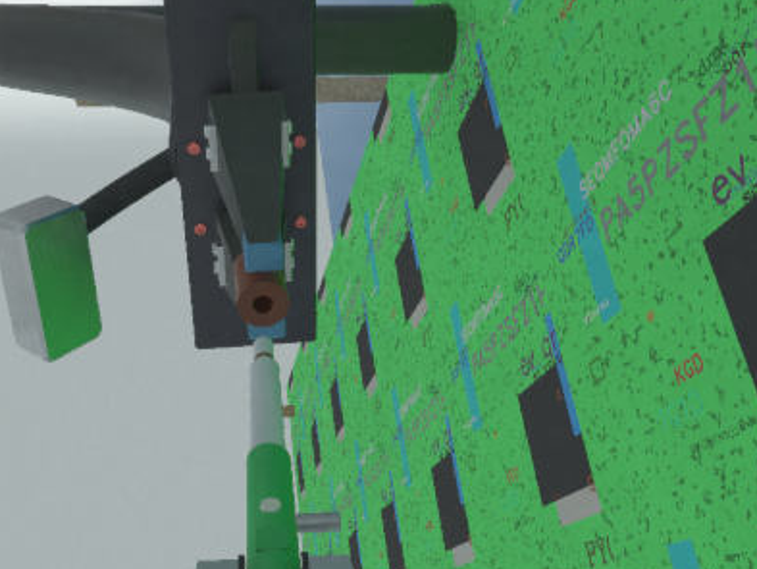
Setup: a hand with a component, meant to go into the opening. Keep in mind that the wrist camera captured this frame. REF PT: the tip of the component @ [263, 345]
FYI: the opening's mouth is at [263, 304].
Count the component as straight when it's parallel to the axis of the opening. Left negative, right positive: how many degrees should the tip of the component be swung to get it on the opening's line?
-2°
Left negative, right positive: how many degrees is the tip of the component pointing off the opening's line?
2°
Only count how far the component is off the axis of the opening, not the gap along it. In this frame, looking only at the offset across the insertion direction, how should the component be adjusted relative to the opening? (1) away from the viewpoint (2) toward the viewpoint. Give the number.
2
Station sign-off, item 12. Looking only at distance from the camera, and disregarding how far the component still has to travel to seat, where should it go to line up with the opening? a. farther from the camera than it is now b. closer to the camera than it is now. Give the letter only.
b
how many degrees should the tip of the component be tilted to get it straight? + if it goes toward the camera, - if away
+6°
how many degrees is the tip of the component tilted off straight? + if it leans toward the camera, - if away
-6°
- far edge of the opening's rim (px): [264, 313]
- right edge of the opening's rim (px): [273, 303]
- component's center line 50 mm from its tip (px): [268, 449]
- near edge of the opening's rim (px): [262, 296]
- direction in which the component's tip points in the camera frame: [-0.01, -0.39, 0.92]
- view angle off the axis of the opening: 31°
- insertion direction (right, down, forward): [-0.07, -0.48, 0.87]
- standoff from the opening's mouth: 17.0 mm
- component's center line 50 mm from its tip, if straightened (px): [280, 468]
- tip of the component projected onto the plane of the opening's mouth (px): [259, 313]
